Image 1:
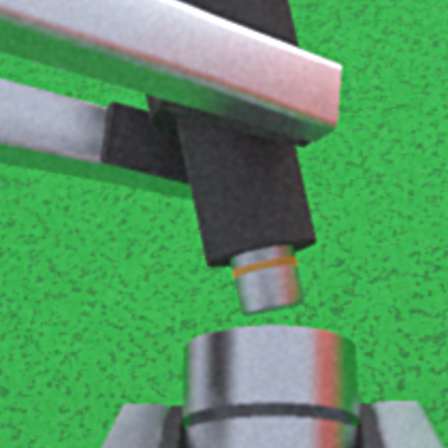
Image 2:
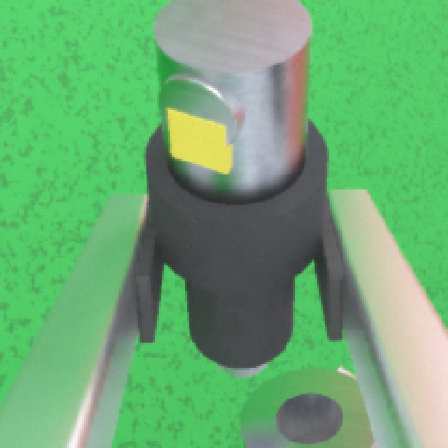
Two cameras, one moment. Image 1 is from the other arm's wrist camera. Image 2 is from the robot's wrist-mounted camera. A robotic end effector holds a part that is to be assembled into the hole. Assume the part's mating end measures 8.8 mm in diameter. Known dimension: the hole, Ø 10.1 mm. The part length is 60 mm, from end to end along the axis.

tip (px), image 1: (273, 308)
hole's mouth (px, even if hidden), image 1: (269, 351)
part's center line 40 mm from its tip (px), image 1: (213, 30)
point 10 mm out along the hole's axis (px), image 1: (268, 273)
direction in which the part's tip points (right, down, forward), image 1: [0.21, 0.97, -0.14]
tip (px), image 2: (241, 352)
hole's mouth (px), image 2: (309, 417)
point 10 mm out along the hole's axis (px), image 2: (301, 364)
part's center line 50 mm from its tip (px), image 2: (234, 98)
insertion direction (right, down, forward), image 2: [0.16, 0.93, 0.35]
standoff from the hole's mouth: 9 mm
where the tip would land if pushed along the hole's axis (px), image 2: (249, 398)
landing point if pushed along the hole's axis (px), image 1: (274, 372)
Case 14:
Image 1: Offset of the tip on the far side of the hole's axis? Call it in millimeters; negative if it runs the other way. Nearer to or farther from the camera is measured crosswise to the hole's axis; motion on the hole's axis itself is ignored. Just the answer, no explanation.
10
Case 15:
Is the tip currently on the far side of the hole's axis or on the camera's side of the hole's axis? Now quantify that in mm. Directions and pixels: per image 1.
far side, 10 mm
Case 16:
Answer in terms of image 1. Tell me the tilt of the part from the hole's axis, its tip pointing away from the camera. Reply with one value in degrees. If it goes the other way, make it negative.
14
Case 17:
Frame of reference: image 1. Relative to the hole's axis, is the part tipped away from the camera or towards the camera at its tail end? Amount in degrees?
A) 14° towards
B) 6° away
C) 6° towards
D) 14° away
A
